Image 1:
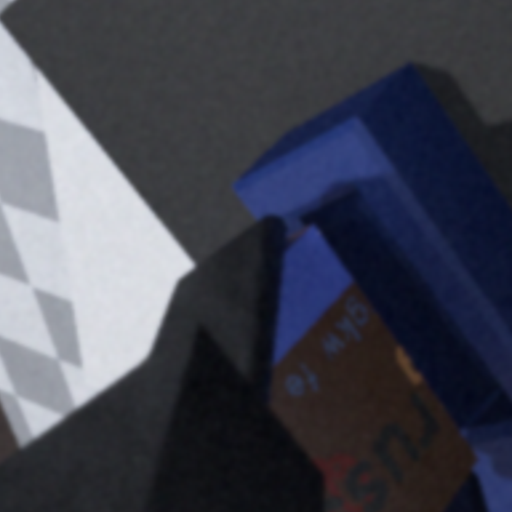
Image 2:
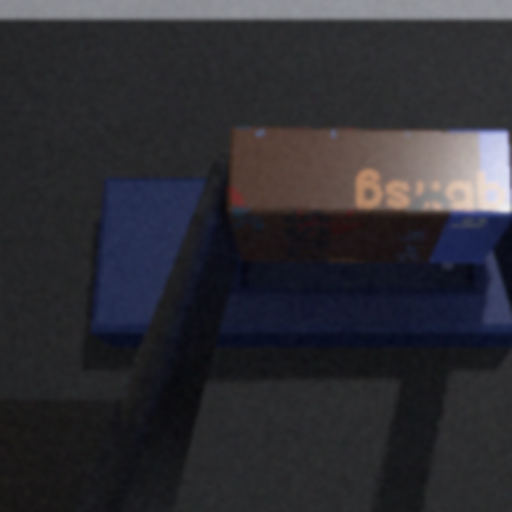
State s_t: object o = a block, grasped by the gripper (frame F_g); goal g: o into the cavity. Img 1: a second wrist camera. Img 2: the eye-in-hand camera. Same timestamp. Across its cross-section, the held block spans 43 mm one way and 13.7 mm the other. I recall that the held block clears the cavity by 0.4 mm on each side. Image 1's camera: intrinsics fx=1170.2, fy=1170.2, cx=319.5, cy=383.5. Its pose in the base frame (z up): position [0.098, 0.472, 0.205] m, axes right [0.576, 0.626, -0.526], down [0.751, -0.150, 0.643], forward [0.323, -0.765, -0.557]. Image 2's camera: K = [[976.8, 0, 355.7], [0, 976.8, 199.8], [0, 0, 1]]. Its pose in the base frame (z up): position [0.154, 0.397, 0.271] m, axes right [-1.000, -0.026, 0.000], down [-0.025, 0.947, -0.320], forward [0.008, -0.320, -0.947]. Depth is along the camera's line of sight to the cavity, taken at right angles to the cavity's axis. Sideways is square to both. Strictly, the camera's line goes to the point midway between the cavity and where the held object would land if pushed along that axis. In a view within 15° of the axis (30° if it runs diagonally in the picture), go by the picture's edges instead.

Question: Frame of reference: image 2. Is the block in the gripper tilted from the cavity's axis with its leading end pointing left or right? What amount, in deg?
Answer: Left, 2 deg

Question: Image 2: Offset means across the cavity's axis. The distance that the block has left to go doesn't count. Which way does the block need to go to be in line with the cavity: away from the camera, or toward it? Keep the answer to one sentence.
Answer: It needs to go toward the camera.

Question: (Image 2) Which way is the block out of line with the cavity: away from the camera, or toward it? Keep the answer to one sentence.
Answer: It is out of line away from the camera.

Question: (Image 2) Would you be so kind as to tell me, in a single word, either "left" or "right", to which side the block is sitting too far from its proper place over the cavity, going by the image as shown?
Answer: right
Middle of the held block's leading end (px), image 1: [370, 353]
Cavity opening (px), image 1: [406, 325]
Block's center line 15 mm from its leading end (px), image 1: [315, 417]
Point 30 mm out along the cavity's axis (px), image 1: [299, 461]
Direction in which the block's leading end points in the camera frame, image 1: [0.54, -0.61, 0.58]
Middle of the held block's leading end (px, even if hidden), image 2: [362, 226]
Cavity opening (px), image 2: [357, 247]
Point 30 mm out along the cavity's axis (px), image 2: [357, 195]
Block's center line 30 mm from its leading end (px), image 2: [371, 171]
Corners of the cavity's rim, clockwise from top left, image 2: [242, 210], [472, 210], [475, 285], [239, 285]
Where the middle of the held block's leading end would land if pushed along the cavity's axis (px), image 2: [362, 237]
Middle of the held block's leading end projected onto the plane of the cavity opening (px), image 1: [394, 323]

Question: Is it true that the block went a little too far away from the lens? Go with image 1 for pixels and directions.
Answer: Yes

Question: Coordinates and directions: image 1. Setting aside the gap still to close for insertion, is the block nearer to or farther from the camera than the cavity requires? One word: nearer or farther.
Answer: farther
